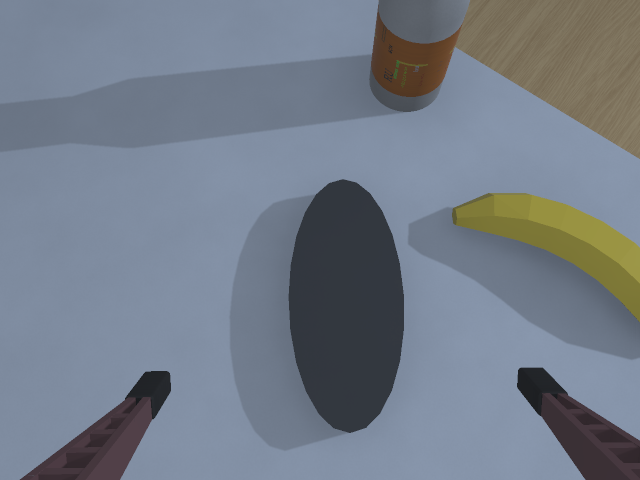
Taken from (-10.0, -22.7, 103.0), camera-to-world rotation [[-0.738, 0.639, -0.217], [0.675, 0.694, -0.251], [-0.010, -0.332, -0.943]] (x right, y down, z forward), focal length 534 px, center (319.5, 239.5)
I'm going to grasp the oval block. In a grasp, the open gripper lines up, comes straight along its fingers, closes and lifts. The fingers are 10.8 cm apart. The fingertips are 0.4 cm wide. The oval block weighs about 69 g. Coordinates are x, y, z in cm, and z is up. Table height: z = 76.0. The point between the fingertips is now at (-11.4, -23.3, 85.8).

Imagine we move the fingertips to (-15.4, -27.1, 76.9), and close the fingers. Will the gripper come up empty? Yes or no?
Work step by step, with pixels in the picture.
Open fingertips: (238, 283) and (453, 280)
Their height above the table: 0.9 cm
Way in: clear.
The fingers overlap it by 0.6 cm from their tips.
Width at the pads: 5.5 cm
Once gripped, the pads press on it head-on.
Weight: about 69 g
Center of mass: (345, 299)
The pads can hold that.
Answer: No

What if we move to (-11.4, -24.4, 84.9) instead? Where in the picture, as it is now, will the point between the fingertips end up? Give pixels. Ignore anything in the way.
(320, 356)

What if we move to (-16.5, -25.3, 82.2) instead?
(400, 261)

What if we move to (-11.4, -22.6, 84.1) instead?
(357, 400)

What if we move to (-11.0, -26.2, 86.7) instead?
(271, 313)

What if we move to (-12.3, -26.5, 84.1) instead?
(300, 299)

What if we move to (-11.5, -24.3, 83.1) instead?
(324, 362)

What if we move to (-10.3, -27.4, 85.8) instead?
(234, 307)

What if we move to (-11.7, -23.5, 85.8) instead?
(349, 368)
